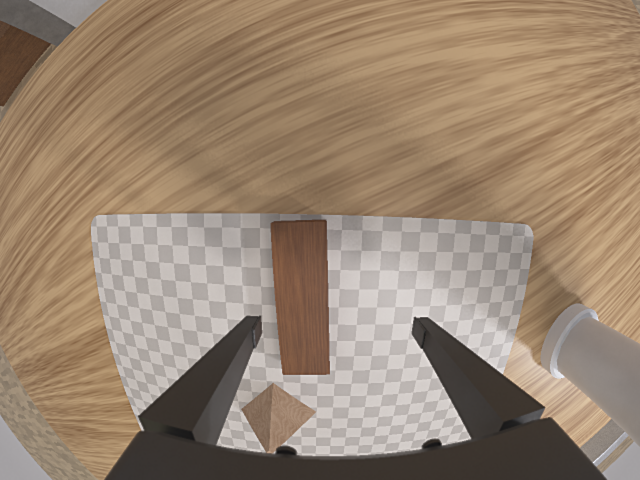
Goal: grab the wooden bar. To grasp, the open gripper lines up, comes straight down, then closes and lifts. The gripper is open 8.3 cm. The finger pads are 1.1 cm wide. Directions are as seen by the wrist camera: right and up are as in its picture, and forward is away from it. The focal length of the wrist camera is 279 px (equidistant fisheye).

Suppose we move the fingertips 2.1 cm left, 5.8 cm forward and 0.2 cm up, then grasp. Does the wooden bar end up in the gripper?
Yes
